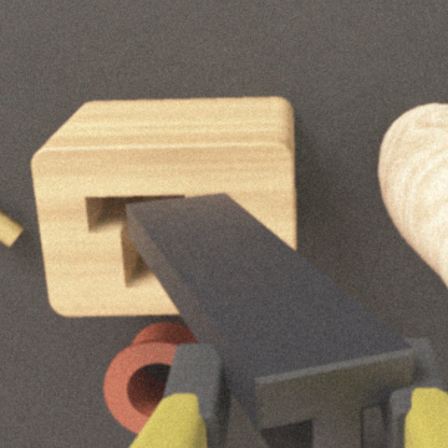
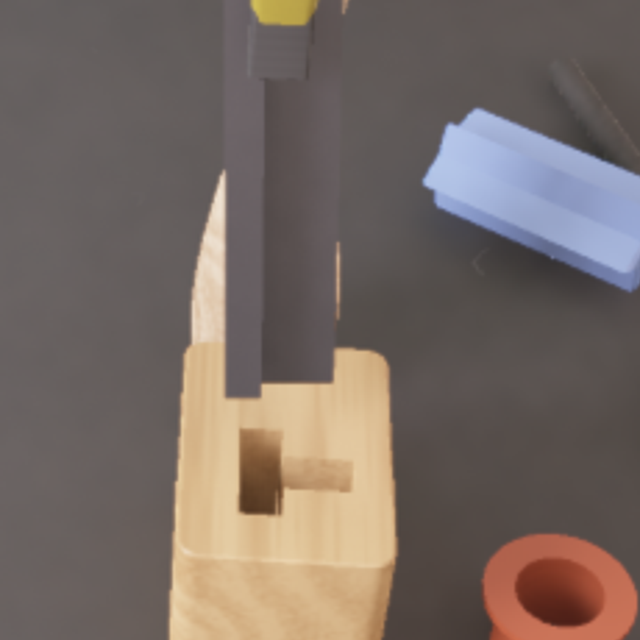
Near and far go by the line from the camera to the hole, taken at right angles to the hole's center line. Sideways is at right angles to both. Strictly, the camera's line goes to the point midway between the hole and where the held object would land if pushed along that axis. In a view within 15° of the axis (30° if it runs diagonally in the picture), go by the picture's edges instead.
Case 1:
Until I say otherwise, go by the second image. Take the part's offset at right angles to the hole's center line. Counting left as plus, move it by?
-6.2 mm
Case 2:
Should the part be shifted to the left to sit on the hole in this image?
No
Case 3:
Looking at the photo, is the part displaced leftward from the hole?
Yes
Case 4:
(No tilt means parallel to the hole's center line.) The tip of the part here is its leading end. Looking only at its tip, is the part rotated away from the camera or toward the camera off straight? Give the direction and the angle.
Toward the camera, 20°
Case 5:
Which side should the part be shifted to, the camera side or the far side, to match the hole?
The camera side, 11.8 mm.
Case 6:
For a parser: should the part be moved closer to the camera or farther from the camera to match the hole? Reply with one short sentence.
It should be moved closer to the camera.
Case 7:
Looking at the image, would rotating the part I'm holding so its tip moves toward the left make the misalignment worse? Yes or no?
No
